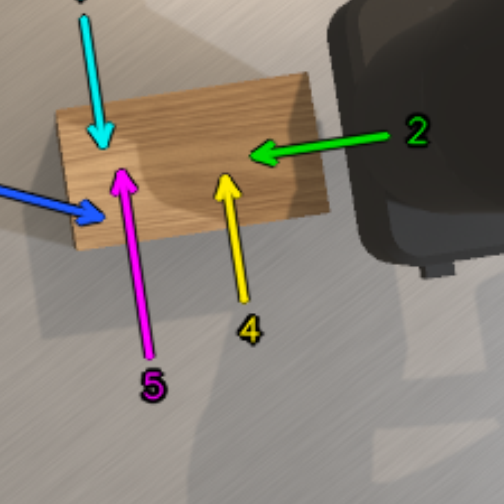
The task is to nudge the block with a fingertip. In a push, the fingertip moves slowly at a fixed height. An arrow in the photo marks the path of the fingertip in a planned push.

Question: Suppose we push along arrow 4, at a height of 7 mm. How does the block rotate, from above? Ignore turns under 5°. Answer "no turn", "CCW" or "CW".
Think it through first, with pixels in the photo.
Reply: The push goes from (244, 299) to (225, 178).
In the photo, it goes mostly up.
The center of mass is at (183, 165). Projected to the push's height, it's at (177, 167).
The push's line passes right of the center of mass.
Pushing up, right of the center of mass, turns it counterclockwise.
Answer: CCW
